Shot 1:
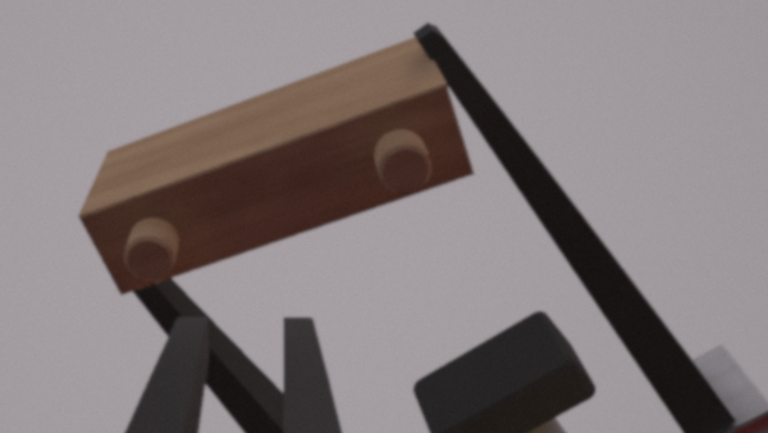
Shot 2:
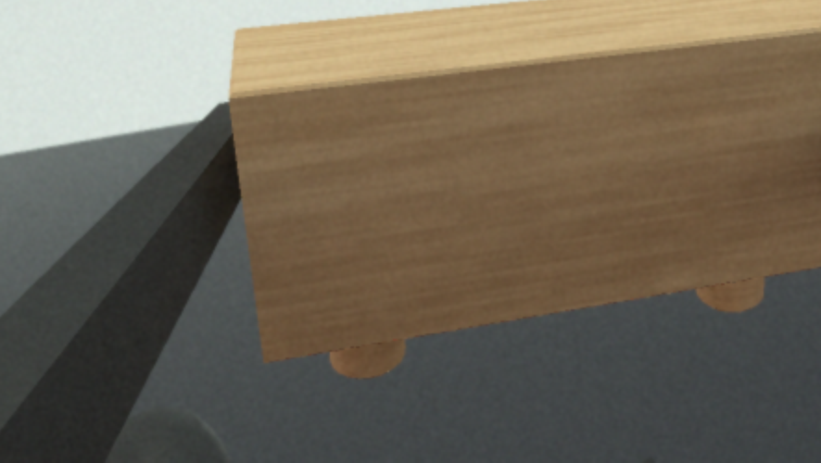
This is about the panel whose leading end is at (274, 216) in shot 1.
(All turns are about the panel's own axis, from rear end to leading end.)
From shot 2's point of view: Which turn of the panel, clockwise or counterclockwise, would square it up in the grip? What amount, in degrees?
Clockwise, 16°
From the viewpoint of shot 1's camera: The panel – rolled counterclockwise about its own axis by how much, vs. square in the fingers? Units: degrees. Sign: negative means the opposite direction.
-16
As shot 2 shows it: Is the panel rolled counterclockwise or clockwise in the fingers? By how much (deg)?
Counterclockwise, 16°
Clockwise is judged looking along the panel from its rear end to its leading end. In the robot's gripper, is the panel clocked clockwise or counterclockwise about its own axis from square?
Counterclockwise
